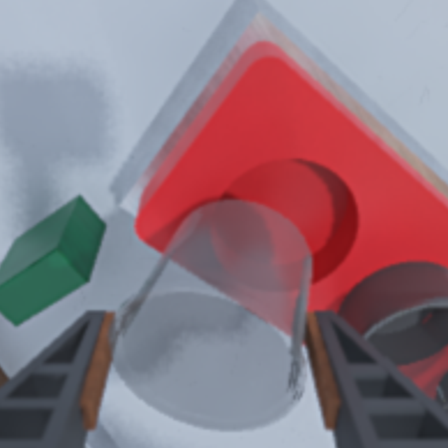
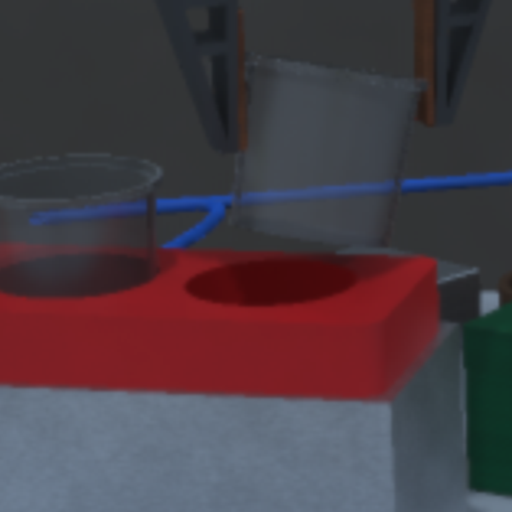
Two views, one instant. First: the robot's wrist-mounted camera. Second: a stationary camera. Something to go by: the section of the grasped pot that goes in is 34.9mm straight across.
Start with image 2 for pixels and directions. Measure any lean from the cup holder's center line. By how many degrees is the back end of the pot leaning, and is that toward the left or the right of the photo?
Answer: 11.4°, toward the right.

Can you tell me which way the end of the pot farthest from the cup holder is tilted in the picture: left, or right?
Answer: Right

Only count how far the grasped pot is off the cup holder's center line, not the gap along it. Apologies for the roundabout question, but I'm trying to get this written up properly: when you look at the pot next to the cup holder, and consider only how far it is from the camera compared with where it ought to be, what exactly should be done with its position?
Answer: Move it closer to the camera

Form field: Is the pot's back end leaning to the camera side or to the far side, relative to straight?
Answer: The back end leans 10.2° to the far side.

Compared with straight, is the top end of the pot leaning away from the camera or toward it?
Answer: Away

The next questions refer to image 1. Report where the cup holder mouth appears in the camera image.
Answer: (284, 230)

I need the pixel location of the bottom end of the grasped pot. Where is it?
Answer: (240, 263)

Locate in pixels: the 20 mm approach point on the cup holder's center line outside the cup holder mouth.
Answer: (293, 272)

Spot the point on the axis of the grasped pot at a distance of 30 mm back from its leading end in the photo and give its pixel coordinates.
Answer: (211, 345)

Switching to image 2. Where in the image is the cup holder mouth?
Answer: (271, 282)

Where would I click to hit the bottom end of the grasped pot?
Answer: (309, 234)

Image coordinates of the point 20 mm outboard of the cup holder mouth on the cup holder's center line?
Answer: (266, 191)

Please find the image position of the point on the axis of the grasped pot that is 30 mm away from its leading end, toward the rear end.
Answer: (330, 97)

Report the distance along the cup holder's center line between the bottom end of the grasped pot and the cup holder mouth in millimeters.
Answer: 8.0 mm

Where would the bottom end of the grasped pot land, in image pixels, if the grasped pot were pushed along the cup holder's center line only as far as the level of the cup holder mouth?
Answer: (311, 270)

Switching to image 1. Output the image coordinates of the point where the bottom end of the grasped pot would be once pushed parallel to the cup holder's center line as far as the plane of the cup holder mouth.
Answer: (239, 247)

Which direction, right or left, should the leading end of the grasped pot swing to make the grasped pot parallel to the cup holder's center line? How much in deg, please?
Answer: left, 15.0 degrees

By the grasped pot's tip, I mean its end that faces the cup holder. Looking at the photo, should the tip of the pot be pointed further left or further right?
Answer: It should be pointed further left.

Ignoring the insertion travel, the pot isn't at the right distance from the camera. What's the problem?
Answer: It's too far from the camera.
